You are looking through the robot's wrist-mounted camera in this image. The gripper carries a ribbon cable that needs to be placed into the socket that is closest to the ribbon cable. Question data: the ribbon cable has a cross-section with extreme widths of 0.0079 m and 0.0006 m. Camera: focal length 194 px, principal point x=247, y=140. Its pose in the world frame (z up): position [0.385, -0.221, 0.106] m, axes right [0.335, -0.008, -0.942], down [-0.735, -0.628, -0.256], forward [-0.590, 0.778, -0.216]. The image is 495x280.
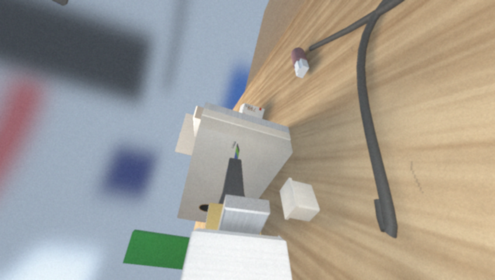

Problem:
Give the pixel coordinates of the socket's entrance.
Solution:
x=233, y=145
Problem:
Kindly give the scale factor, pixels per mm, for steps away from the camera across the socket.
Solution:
0.8
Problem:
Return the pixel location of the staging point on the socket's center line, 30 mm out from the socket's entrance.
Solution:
x=231, y=172
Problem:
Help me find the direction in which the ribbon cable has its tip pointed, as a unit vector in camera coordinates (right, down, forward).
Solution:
[0.10, -0.67, 0.74]
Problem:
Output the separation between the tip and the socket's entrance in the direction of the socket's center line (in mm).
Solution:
2.3 mm
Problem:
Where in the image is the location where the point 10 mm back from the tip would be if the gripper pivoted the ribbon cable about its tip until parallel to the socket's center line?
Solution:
x=237, y=155
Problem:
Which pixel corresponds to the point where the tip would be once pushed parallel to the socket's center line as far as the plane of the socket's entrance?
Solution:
x=238, y=145
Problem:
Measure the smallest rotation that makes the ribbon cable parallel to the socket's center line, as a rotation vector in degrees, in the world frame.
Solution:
[5, 0, 2]
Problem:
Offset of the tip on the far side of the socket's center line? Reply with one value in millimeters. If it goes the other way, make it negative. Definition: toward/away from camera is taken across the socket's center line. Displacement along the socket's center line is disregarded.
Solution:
-0.8
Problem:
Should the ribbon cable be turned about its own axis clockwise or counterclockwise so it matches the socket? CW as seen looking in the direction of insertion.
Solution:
clockwise
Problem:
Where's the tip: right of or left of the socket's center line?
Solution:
right
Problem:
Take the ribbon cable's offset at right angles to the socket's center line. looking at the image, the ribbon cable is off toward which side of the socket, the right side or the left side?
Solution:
the right side
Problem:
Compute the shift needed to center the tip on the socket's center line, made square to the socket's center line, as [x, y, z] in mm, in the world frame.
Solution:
[-1.8, 0.1, 3.9]
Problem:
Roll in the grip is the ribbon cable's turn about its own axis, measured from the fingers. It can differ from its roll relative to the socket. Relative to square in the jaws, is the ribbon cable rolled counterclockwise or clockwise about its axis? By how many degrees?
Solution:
Can't tell exactly from this view: probably between 8° clockwise and 29° counterclockwise. I'd look again from closer, or from another side.
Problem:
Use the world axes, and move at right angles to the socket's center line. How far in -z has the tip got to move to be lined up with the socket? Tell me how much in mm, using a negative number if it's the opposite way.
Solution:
-3.9
